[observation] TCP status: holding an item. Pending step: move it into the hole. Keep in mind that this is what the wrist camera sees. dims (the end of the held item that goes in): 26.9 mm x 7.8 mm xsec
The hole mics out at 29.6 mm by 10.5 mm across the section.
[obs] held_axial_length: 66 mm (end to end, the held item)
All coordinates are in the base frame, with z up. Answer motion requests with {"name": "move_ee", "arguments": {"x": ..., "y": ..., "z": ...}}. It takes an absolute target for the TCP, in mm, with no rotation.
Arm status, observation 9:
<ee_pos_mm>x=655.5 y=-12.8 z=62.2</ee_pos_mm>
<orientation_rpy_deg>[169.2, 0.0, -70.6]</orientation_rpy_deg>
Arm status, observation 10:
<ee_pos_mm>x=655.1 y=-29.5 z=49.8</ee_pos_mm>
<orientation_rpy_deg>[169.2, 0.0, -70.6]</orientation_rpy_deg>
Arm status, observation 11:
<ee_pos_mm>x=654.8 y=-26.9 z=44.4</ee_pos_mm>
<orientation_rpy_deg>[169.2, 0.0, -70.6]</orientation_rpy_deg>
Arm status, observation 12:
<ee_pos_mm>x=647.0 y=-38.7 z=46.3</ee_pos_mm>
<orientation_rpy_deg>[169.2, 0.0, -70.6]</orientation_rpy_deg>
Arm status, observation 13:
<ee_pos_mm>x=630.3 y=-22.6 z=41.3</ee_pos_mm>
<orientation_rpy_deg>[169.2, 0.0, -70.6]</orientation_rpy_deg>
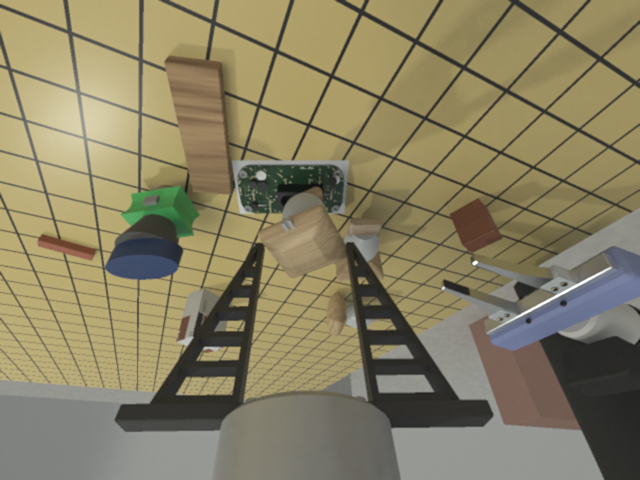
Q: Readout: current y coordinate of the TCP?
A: -22.6 mm
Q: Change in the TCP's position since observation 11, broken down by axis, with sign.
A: x=-24.5 y=4.3 z=-3.1
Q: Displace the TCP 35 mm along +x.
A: {"name": "move_ee", "arguments": {"x": 665.3, "y": -22.6, "z": 41.3}}
